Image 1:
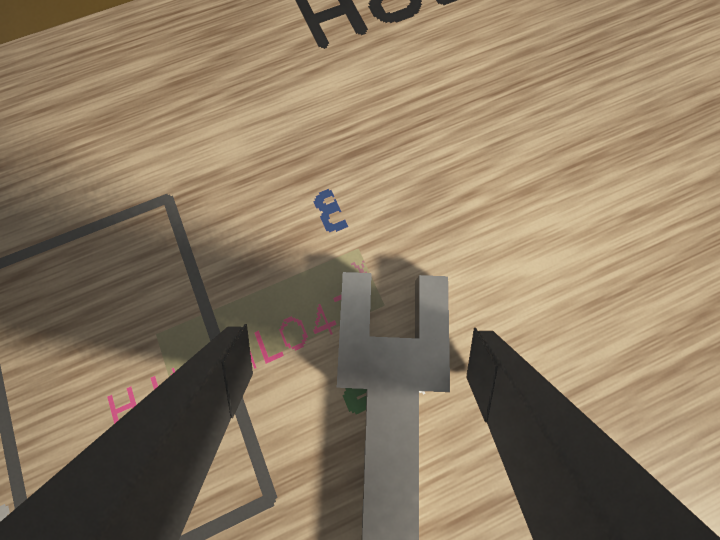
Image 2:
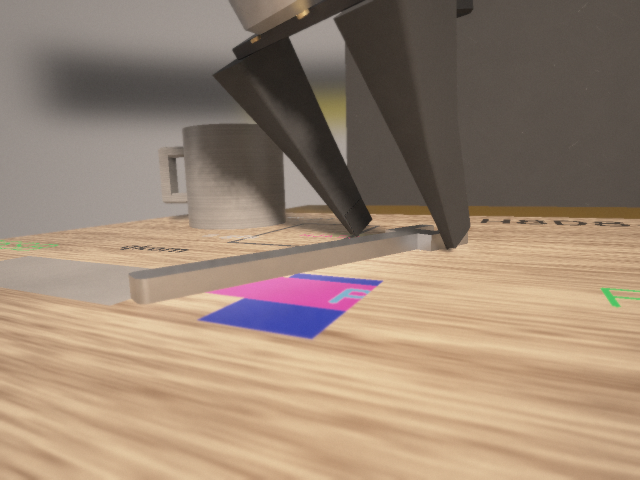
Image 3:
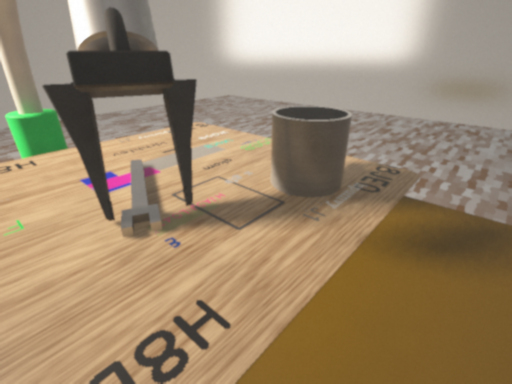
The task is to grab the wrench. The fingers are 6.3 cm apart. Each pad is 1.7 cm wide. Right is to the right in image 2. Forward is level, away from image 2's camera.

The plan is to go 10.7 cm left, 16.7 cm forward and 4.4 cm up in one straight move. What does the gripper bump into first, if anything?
The wrench
